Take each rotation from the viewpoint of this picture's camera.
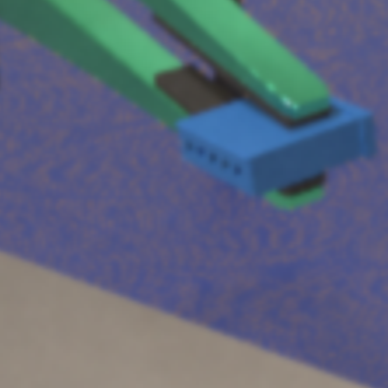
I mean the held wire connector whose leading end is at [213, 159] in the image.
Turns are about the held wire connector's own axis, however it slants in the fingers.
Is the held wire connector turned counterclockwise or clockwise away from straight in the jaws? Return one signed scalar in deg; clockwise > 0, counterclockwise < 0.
-13.0
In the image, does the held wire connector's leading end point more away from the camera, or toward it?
Toward
